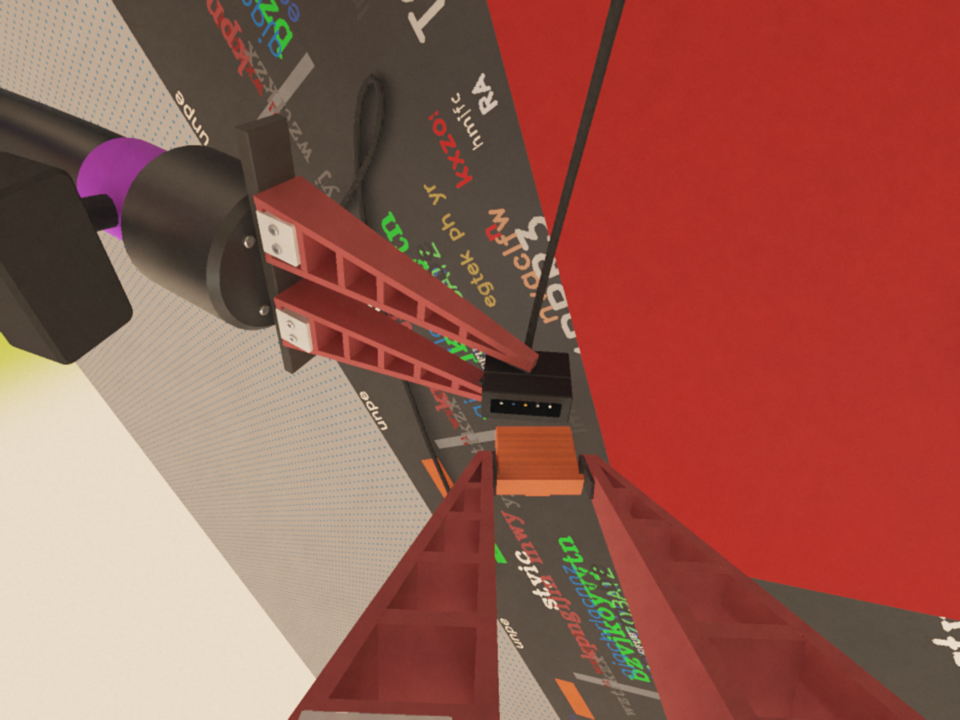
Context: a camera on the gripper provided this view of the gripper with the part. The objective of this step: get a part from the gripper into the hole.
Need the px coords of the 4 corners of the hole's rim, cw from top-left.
[490, 398], [562, 403], [559, 417], [489, 412]
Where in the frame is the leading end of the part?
[532, 432]
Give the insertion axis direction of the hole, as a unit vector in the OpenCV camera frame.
[0.08, -0.66, 0.75]
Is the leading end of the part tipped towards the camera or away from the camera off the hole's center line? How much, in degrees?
0 deg
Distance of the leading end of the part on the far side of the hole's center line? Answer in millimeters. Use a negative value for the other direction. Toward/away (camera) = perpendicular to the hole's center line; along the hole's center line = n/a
0
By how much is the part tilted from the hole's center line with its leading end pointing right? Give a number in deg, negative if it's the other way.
-5
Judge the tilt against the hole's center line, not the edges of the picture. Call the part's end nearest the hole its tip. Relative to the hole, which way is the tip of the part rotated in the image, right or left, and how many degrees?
Left, 5 degrees
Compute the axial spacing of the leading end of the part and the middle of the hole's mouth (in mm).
11
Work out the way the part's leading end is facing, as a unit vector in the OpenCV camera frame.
[-0.01, -0.65, 0.76]
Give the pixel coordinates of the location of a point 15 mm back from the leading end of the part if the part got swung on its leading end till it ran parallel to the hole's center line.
[532, 470]
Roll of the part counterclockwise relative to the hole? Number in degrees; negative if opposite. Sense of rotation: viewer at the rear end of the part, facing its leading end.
0
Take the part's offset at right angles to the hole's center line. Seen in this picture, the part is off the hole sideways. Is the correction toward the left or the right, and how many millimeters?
Toward the left, 2 mm
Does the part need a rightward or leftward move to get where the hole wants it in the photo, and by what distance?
Leftward, 2 mm
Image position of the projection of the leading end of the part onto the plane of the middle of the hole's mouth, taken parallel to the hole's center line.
[532, 407]
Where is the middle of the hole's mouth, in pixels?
[525, 408]
